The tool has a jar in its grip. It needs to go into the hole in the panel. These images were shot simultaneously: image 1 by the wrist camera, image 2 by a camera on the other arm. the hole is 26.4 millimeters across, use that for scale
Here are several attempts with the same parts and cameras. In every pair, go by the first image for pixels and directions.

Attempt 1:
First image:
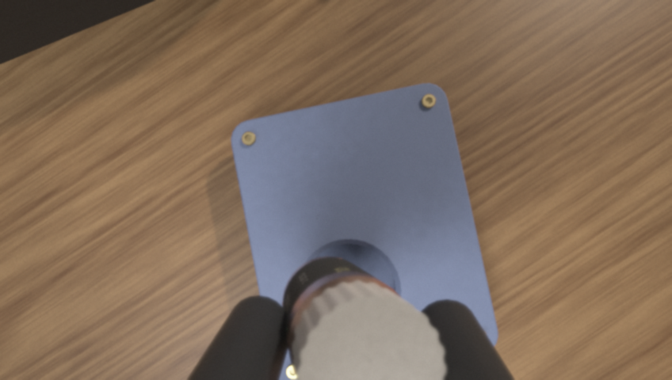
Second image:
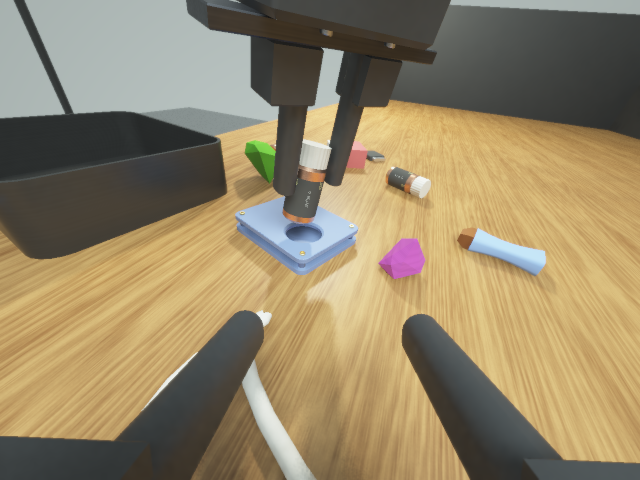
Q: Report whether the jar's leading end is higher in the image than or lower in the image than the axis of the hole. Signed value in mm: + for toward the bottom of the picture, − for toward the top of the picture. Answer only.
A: 0
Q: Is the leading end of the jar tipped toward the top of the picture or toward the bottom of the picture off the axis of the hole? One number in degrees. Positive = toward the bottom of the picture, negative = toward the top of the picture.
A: 0
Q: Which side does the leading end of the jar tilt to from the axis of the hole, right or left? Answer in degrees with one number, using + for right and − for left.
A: -11
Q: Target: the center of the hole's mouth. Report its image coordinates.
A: [348, 291]
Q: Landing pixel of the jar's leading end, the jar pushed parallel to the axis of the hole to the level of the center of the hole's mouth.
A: [329, 290]

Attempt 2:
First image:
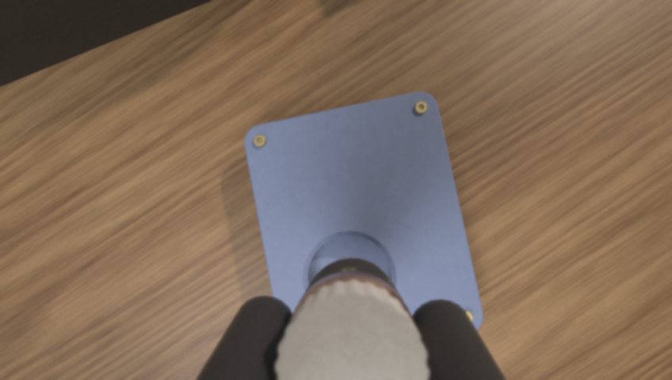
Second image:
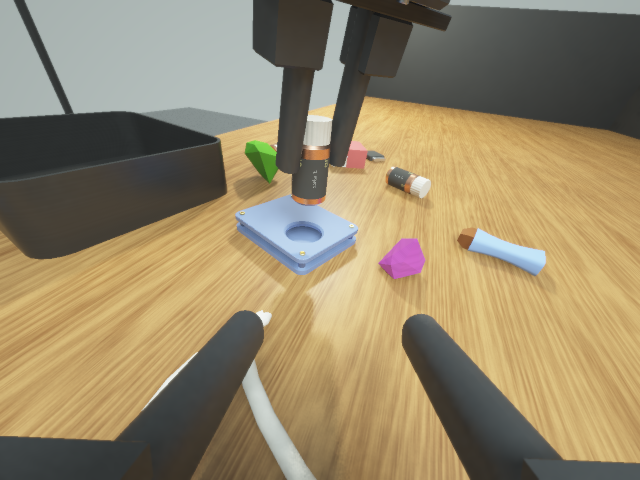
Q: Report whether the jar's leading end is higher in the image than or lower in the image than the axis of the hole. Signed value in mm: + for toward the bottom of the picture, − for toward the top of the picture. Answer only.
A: +2
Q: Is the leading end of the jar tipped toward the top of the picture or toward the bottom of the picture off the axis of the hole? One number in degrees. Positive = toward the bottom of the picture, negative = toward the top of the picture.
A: +1
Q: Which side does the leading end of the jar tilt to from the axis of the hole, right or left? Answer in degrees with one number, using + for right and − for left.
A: 0
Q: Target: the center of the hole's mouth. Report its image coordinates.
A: [349, 277]
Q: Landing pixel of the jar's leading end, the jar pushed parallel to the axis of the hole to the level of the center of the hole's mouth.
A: [351, 284]

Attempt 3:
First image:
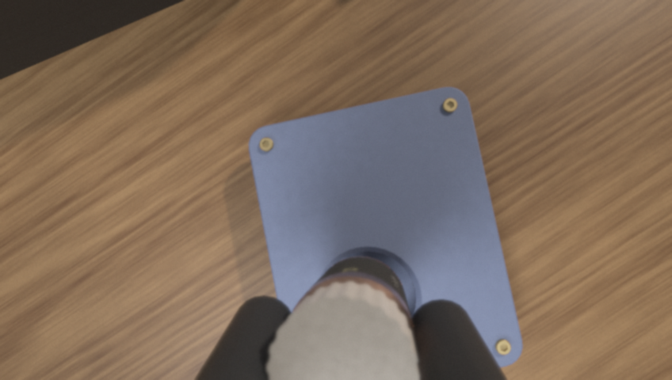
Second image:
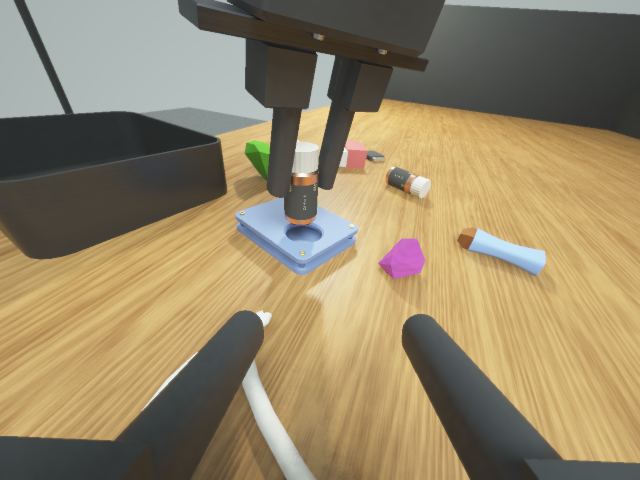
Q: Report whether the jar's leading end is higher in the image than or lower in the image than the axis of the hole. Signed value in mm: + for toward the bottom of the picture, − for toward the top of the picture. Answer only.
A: -2
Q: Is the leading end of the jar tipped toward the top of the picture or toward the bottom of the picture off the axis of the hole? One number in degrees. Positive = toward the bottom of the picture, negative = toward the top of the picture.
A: 0
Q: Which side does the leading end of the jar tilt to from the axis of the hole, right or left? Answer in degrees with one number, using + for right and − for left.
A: +2
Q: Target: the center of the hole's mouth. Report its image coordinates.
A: [368, 300]
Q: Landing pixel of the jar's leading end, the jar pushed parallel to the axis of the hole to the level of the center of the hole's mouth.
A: [361, 291]

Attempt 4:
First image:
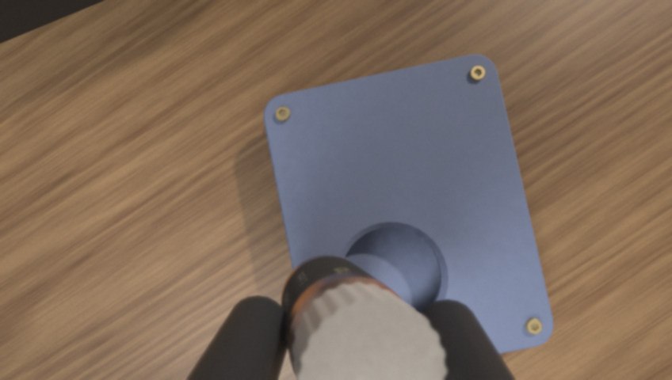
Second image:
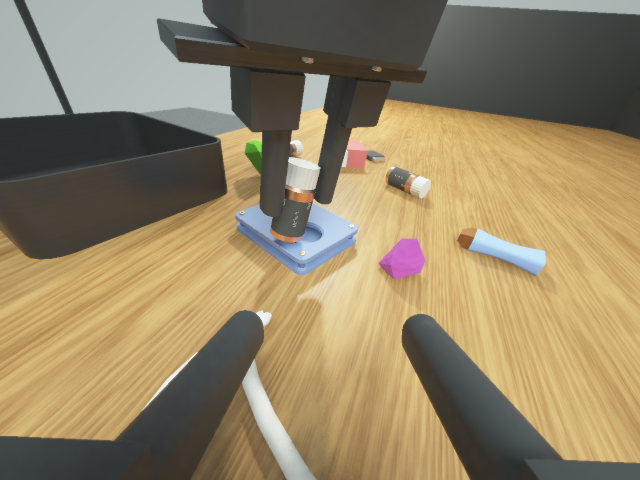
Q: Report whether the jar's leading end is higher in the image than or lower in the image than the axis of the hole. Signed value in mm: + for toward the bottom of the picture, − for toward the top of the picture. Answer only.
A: +4
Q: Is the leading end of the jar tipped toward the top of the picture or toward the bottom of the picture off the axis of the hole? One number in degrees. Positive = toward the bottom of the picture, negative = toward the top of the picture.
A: -1
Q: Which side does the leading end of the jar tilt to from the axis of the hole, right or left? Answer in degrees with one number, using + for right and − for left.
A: -12
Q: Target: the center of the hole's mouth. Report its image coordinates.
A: [391, 278]
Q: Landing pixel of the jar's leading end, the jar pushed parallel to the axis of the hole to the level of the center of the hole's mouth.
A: [325, 295]

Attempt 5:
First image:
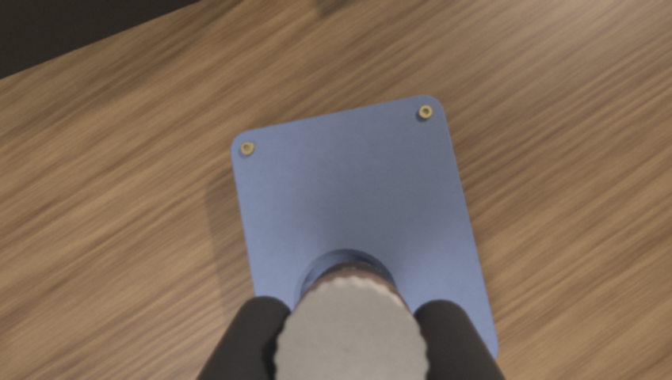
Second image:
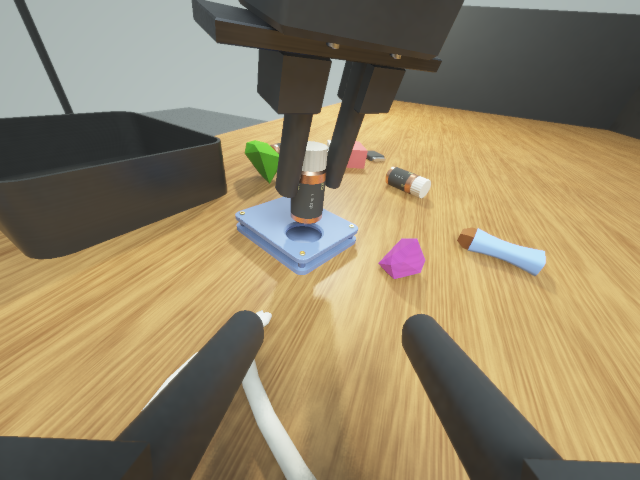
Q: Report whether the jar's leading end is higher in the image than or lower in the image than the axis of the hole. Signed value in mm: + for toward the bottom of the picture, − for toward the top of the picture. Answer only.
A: -1
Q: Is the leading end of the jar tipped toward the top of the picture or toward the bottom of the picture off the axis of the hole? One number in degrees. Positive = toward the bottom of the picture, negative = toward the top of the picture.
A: 0
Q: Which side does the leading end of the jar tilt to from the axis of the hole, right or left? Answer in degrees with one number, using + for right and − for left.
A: 0
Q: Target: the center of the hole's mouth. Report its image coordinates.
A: [346, 302]
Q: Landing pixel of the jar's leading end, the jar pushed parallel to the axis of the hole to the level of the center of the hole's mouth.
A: [352, 299]
